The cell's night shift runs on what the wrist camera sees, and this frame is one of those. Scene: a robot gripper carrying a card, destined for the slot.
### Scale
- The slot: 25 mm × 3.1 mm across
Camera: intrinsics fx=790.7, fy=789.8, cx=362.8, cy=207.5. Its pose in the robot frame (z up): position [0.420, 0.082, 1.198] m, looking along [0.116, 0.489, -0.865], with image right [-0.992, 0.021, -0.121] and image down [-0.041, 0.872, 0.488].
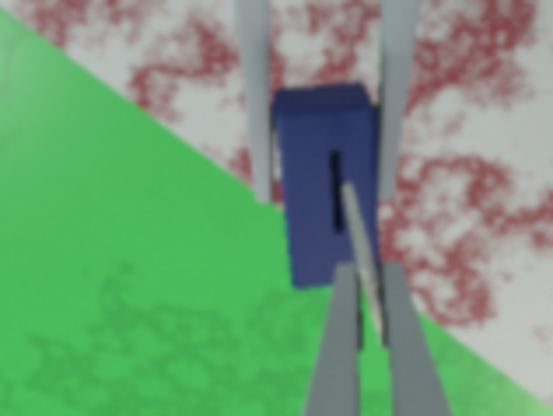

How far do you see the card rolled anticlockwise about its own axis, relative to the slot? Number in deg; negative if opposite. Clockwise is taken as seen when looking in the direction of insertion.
+11
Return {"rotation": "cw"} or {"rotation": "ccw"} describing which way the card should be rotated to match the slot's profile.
{"rotation": "cw"}
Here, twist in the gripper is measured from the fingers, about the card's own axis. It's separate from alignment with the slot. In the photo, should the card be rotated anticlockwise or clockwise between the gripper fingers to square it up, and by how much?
It should be rotated 11° clockwise between the fingers.
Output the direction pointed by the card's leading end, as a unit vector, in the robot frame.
[0.24, -0.08, -0.97]
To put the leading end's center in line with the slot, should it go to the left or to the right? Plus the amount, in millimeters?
3.4 mm left
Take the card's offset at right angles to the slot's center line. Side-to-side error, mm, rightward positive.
3.4 mm
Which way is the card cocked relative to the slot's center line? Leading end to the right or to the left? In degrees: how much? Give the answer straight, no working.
2 deg right
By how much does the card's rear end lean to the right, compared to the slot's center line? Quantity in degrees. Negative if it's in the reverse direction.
-2
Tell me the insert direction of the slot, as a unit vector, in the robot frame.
[0.25, -0.02, -0.97]
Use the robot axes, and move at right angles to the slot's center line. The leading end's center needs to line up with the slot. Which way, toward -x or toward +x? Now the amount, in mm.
3.1 mm +x
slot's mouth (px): (337, 193)
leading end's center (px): (358, 223)
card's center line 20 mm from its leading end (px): (368, 274)
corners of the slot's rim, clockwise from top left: (328, 151), (340, 150), (345, 233), (333, 234)
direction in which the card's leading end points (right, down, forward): [-0.12, -0.55, 0.83]
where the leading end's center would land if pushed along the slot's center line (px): (349, 188)
